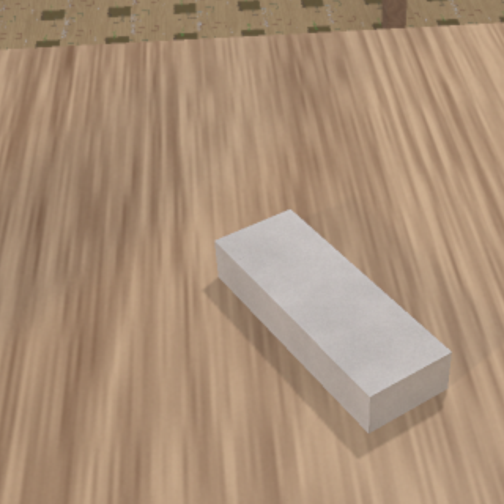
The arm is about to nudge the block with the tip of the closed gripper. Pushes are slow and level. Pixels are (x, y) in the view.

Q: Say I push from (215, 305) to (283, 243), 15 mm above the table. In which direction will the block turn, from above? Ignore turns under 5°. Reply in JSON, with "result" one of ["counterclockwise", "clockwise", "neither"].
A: {"result": "clockwise"}
